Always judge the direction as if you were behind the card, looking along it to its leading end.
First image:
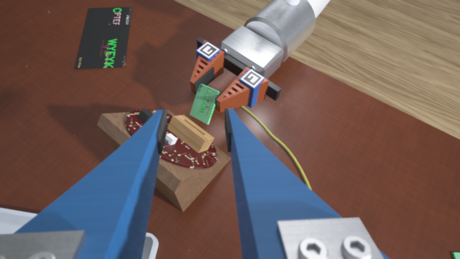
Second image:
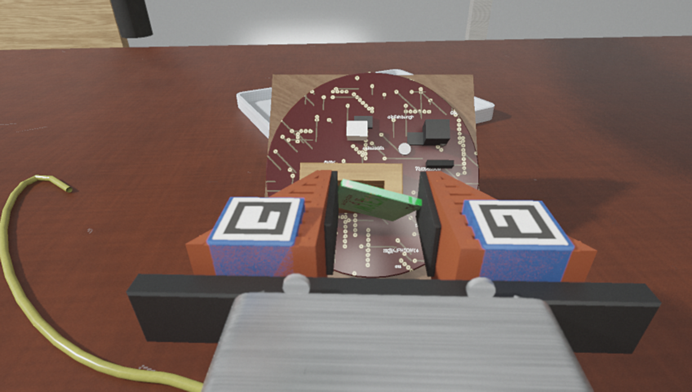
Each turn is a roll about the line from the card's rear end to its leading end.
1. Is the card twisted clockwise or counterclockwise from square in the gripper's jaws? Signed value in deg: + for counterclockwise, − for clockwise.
-12
